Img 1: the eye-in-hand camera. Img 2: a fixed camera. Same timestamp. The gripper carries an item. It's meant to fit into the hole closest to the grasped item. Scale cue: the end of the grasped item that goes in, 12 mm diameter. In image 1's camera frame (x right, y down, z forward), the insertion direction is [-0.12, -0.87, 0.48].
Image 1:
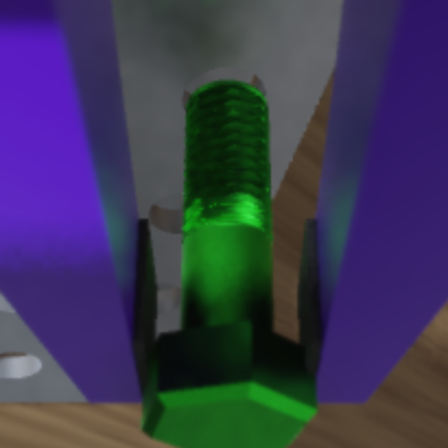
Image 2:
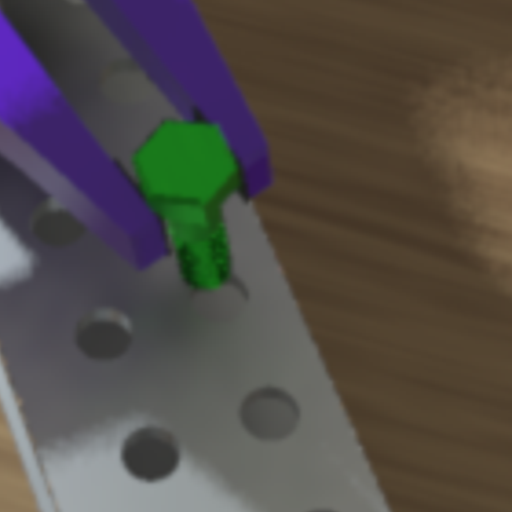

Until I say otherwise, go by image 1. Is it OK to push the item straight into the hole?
Not yet. Tilt the item's rear end 7° to the right, pivoting on its tip. Move the item 0.47 cm further from the camera. Then push it straight in.
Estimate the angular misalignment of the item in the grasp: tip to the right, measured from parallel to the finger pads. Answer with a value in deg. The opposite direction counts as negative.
0
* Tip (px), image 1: x=227, y=106
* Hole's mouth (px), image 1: x=223, y=97
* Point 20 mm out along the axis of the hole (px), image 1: x=241, y=206
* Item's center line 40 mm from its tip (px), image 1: x=227, y=358
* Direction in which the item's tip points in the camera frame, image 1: [0.00, -0.87, 0.48]
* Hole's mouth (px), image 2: x=219, y=296
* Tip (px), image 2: x=206, y=267
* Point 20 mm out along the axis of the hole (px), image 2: x=220, y=249
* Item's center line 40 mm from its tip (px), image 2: x=187, y=181
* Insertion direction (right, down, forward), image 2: [0.02, 0.63, 0.78]
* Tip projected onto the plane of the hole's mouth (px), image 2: x=206, y=280
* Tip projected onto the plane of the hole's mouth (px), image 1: x=222, y=75
